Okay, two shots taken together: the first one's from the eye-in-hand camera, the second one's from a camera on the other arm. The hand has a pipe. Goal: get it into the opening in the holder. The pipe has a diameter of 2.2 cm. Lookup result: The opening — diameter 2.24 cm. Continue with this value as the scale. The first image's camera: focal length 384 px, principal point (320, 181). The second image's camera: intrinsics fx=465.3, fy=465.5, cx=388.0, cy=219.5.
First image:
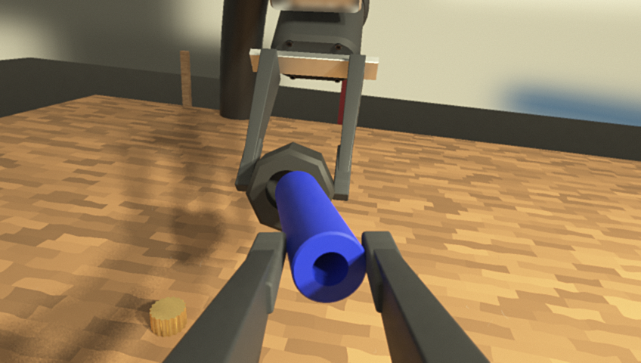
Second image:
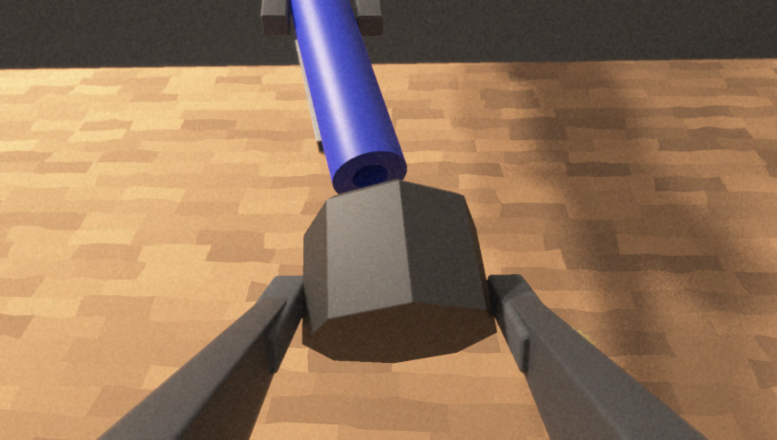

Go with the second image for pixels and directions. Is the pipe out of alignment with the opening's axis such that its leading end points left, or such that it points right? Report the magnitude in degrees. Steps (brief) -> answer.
Leading end at (370, 176)
50 mm back along its center line: (336, 61)
If it were straight, that would be at (361, 57)
The difference has a component of 25.7 px left
At about 2.95 px/mm, that's 25.7 / 2.95 = 8.7 mm
Its back end leans asin(8.7 / 50) = 10° that way, so its leading end points right
Answer: right, 10°

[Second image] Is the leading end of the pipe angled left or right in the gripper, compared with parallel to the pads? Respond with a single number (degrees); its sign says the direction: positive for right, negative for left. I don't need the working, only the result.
10

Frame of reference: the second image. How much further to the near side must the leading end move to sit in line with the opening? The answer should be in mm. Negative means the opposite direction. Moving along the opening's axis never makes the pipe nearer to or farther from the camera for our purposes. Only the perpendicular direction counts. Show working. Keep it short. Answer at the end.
The second image: leading end at (370, 176), opening at (397, 220)
The first image: leading end at (297, 192), opening at (286, 191)
Let g be the gap along the axis, d the offset away from the second image's camera, and s the offset to the right in the second image
s ≈ -6.4 mm
In the second image it looks 13.2 mm out along the axis: 0.86 g - 0.51 d - 0.01 s = 13.2
In the first image it looks -1.0 mm out along the axis: 0.26 g + 0.93 d + 0.27 s = -1.0
Solving: g = 13.5 mm, d = -3.0 mm
Answer: -3.0
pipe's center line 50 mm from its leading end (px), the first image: (312, 228)
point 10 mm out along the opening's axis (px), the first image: (284, 195)
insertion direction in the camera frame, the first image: [0.01, -0.22, 0.98]
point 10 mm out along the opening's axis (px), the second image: (393, 191)
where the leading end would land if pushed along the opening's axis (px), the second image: (373, 217)
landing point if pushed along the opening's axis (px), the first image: (299, 186)

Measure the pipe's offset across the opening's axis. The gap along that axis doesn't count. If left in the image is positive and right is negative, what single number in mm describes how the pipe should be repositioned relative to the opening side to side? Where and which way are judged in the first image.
+6.6 mm

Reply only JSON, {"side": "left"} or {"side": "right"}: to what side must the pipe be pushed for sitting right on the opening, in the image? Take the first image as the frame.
{"side": "left"}
